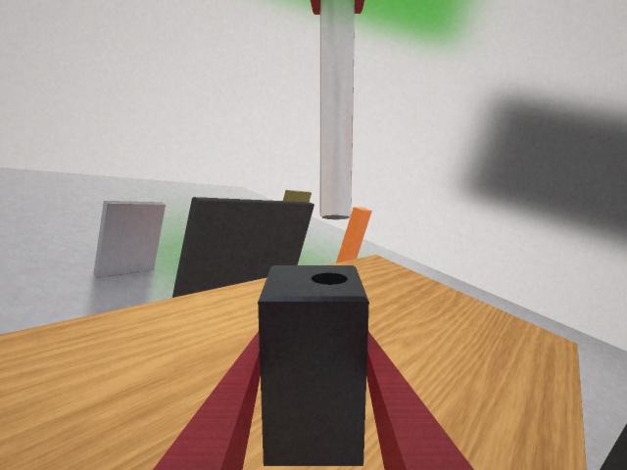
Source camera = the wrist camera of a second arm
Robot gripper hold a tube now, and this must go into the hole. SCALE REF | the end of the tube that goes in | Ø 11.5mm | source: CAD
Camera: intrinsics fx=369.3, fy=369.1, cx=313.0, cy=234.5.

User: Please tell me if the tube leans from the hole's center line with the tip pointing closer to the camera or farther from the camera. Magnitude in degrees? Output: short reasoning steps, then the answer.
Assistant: If it were straight, the tube would be seen about 81° from end-on
It's seen about 81° from end-on
Its tail end leans 81 - 81 = 0°
=> 0°
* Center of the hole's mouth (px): (329, 278)
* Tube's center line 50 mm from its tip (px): (336, 72)
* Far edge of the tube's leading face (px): (335, 215)
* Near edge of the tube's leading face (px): (335, 219)
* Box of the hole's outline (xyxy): [311, 272, 347, 284]
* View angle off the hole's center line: 71°
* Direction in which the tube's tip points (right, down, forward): [0.00, 0.98, 0.21]
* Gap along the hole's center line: 23.3 mm
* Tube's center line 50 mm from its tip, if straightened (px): (337, 72)
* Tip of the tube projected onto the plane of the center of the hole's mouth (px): (334, 277)
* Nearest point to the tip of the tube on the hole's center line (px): (329, 217)
